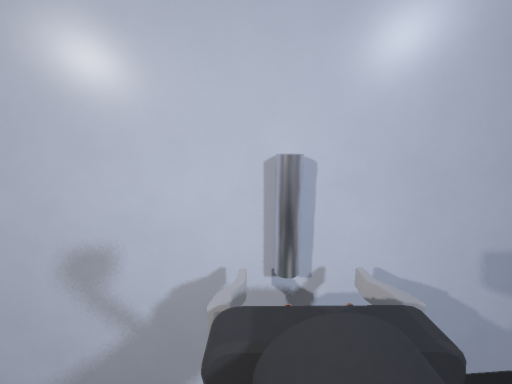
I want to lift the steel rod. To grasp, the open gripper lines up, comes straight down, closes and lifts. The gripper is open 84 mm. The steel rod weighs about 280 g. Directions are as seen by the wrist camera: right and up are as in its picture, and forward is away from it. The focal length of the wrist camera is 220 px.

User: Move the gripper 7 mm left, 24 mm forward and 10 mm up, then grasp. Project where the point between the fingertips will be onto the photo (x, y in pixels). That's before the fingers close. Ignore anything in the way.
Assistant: [287, 255]

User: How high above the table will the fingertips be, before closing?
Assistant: 4 mm

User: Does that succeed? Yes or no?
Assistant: Yes

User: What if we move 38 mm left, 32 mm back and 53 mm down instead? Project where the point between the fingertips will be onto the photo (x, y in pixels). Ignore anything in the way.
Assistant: [251, 381]

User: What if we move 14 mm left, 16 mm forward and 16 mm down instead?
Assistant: [280, 288]
